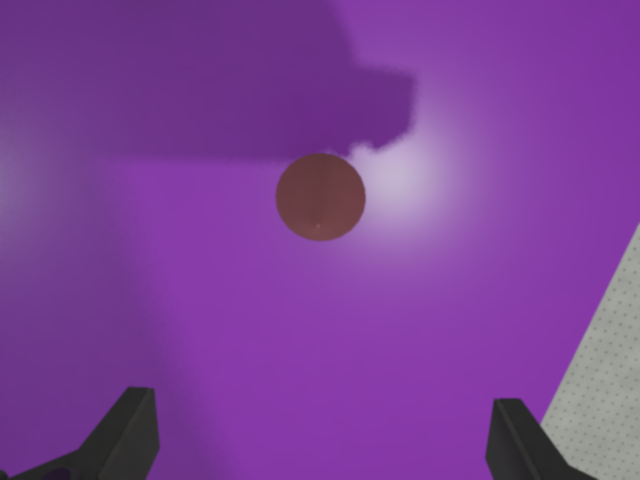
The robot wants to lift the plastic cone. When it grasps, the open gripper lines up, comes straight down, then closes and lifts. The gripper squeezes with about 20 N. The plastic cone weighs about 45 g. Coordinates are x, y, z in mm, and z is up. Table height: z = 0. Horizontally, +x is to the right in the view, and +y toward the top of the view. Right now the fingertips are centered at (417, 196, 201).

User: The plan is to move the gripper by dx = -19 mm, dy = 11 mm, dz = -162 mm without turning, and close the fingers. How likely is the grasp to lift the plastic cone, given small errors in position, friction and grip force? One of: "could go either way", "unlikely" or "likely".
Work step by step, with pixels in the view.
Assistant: Open fingertips: (219, 207) and (367, 210)
Their height above the table: 39 mm
Way in: clear.
The fingers overlap it by 20 mm from their tips.
Width at the pads: 19 mm
Once gripped, the pads press on it about 25° from head-on.
Weight: about 45 g
Center of mass: (320, 204), 1 mm horizontally from the middle of where it's gripped
The pads can hold that.
Answer: likely

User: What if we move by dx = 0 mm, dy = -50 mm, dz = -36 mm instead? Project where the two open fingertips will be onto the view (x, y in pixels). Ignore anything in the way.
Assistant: (207, 469) and (441, 477)

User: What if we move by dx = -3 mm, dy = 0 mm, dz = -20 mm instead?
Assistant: (169, 370) and (455, 378)
